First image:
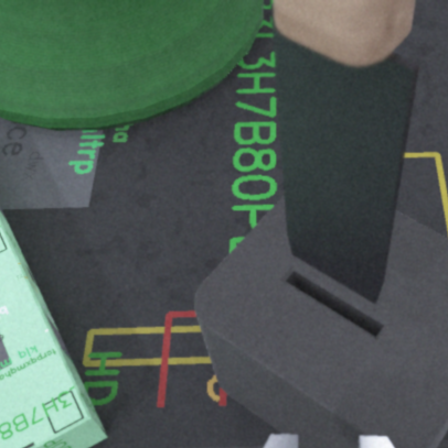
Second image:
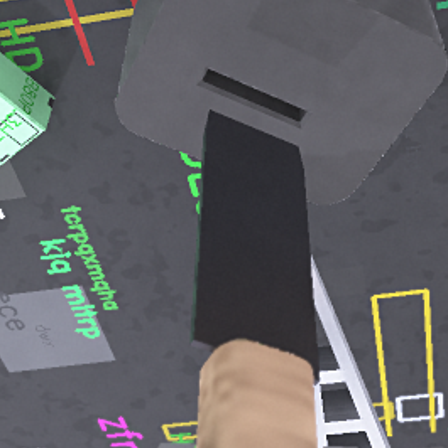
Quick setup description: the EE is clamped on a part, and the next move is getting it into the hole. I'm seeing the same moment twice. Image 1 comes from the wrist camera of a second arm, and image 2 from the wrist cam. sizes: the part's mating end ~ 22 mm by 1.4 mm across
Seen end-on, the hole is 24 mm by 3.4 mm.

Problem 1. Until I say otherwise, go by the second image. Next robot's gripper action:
It's lined up and straight, so guide it straight in.
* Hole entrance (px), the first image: (333, 301)
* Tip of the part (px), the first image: (333, 277)
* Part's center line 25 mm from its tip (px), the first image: (336, 203)
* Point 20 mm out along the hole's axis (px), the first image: (336, 250)
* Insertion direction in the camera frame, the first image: [0.01, 0.54, 0.84]
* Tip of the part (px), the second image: (254, 129)
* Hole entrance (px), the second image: (255, 98)
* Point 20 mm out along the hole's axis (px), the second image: (256, 155)
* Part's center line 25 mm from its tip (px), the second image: (255, 210)
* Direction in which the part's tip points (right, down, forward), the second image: [0.01, -0.68, 0.73]
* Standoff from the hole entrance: 10.5 mm
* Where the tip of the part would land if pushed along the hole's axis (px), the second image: (253, 100)
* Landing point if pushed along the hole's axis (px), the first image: (332, 302)
